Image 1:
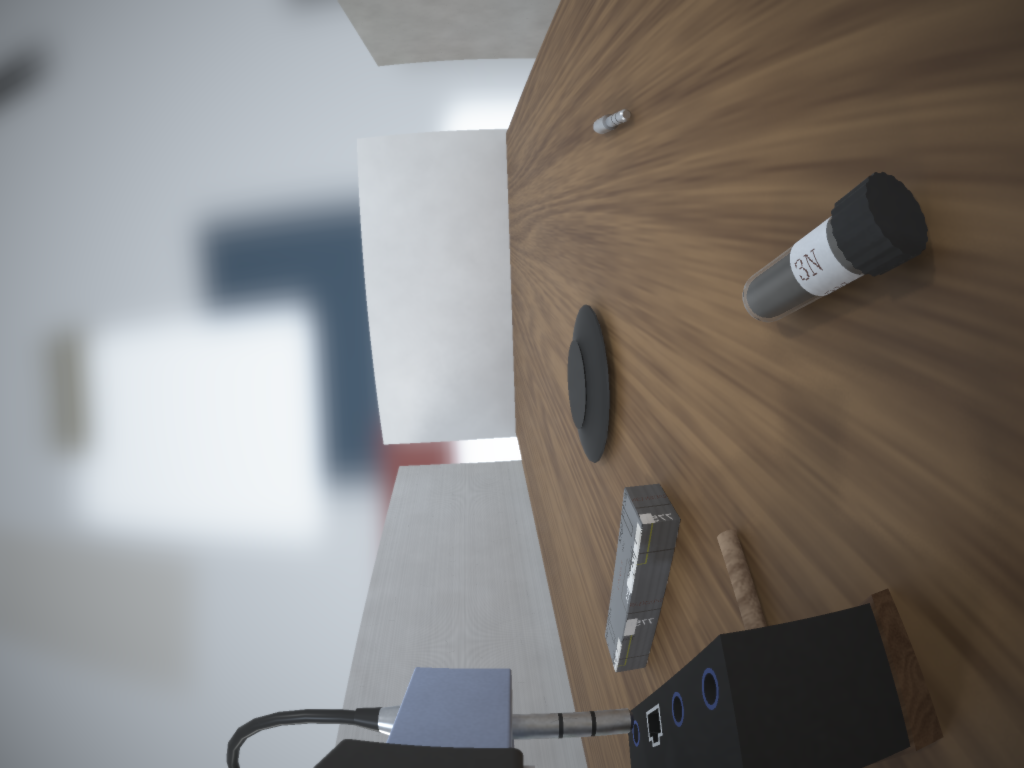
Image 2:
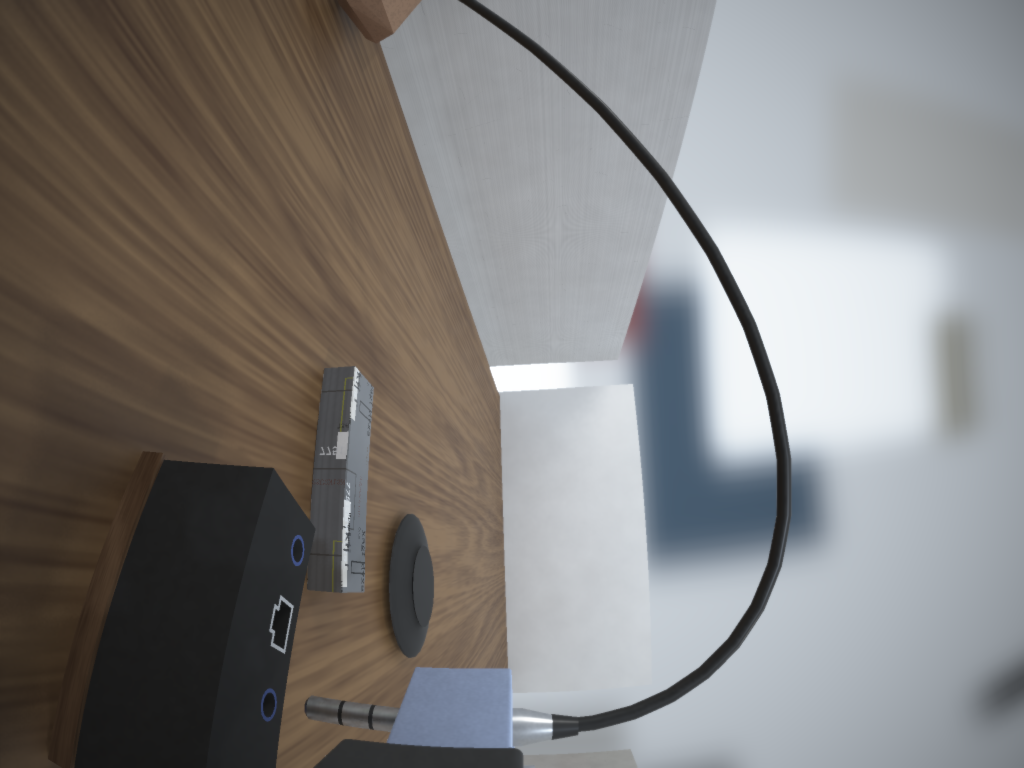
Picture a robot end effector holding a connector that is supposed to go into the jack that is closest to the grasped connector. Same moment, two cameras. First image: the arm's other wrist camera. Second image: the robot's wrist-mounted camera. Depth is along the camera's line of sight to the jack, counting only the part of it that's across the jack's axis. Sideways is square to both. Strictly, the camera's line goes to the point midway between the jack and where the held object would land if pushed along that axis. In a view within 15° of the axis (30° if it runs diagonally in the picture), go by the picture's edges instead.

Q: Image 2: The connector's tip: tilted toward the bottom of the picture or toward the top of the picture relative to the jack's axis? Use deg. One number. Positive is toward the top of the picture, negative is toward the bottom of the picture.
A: 0.6

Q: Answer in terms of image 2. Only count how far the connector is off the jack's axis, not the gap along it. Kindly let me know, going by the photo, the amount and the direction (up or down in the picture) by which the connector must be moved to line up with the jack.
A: Down, 1.5 mm
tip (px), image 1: (631, 720)
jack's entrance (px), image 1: (677, 709)
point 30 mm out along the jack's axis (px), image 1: (552, 720)
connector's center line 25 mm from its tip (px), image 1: (525, 726)
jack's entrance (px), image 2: (268, 704)
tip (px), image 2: (307, 706)
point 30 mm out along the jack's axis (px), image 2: (382, 723)
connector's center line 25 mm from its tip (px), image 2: (406, 721)
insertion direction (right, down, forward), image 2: [-1.00, 0.00, 0.01]
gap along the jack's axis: 11.2 mm
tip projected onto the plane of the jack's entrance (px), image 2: (267, 698)
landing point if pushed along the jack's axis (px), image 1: (676, 714)

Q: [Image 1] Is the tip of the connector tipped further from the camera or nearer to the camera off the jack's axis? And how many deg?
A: 0.6° further

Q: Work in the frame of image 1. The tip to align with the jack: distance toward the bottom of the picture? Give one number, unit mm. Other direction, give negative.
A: -1.3

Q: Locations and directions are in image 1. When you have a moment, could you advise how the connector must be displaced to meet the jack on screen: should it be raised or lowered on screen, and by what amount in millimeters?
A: Raised, 1.3 mm
